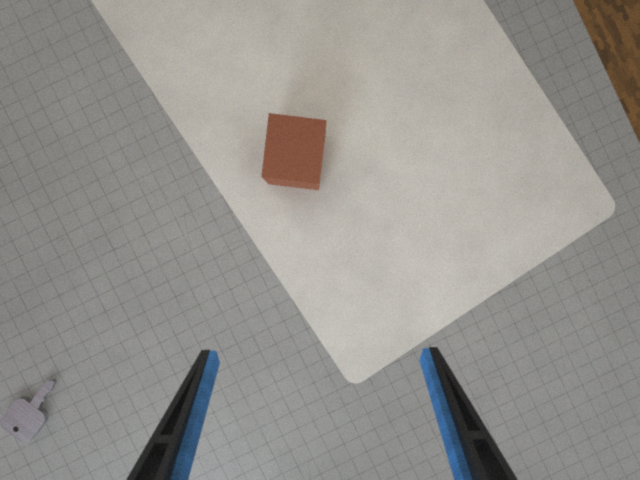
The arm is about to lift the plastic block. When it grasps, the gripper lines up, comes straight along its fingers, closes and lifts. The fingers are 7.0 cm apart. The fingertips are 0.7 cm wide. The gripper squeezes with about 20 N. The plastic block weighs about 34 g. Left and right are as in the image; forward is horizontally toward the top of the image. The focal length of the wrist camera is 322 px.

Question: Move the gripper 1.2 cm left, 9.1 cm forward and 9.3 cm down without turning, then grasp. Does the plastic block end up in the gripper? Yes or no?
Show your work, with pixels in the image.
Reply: Open fingertips: (244, 157) and (355, 156)
Their height above the table: 1.8 cm
Way in: clear.
The fingers overlap it by 1.5 cm from their tips.
Width at the pads: 3.5 cm
Once gripped, the pads press on it head-on.
Weight: about 34 g
Center of mass: (295, 154)
The pads can hold that.
Answer: Yes
